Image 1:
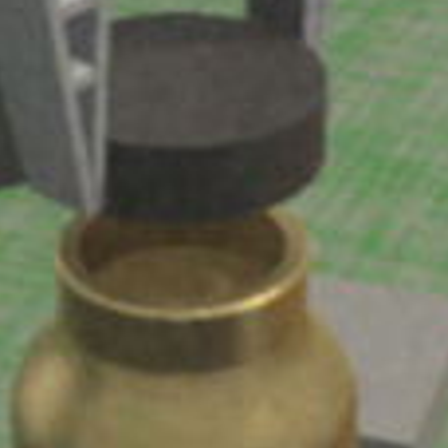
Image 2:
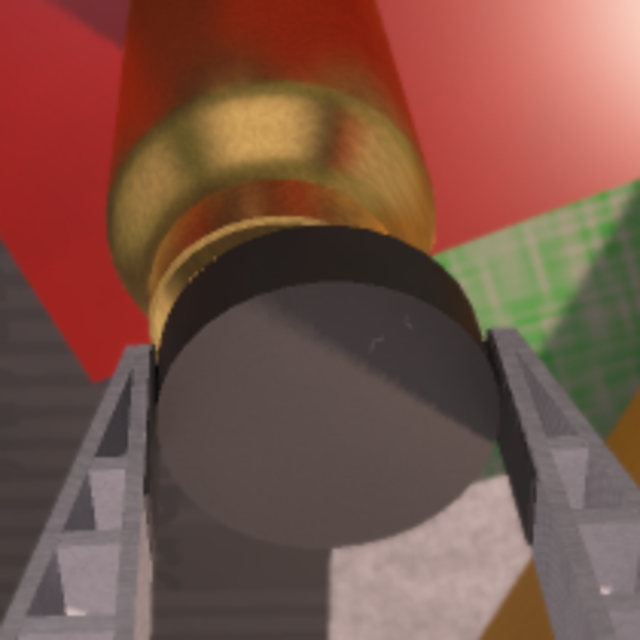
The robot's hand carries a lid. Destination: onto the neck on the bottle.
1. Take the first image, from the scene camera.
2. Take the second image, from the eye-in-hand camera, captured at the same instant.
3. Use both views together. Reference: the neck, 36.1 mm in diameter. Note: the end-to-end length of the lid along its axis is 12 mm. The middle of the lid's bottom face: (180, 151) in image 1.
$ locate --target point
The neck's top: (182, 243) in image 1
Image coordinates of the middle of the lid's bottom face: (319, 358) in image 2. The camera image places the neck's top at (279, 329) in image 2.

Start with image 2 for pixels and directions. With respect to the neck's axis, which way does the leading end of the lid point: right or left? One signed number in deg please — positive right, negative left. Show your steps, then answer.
Leading end at (319, 358)
10 mm back along its center line: (326, 412)
If it were straight, that would be at (326, 412)
The difference has a component of 0.0 px right
At about 8.27 px/mm, that's 0.0 / 8.27 = 0.0 mm
Its back end leans asin(0.0 / 10) = 0° that way
Answer: 0
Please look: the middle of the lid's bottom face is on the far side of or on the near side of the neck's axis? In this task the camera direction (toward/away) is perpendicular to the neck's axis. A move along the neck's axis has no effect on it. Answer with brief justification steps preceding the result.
Image 2: leading end at (319, 358), neck at (279, 329)
Image 1: leading end at (180, 151), neck at (182, 243)
Let g be the gap along the axis, d the offset away from image 2's camera, and s the offset to the right in image 2
s ≈ 4.7 mm
In image 2 it looks 4.0 mm out along the axis: 0.62 g + 0.78 d - 0.02 s = 4.0
In image 1 it looks 12.9 mm out along the axis: 0.86 g - 0.32 d + 0.41 s = 12.9
Solving: g = 11.4 mm, d = -3.8 mm
Answer: Near side
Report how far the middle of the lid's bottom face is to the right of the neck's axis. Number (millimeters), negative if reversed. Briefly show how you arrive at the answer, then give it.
Leading end at (319, 358), neck at (279, 329)
Gap along the axis ≈ 11.4 mm
Pushed straight on, it lands at (312, 303)
Its miss has a component of 34.8 px right
Scale that way ≈ 7.32 px/mm
Offset = 34.8 / 7.32 = 4.8 mm
Answer: +4.8
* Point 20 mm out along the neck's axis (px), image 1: (180, 117)
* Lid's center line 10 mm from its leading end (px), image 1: (179, 87)
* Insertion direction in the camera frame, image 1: [-0.04, 0.85, 0.52]
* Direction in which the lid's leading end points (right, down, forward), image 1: [-0.04, 0.85, 0.52]
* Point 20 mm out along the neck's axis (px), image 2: (289, 431)
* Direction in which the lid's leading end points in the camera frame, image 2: [0.01, -0.43, 0.90]
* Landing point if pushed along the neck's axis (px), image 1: (181, 221)
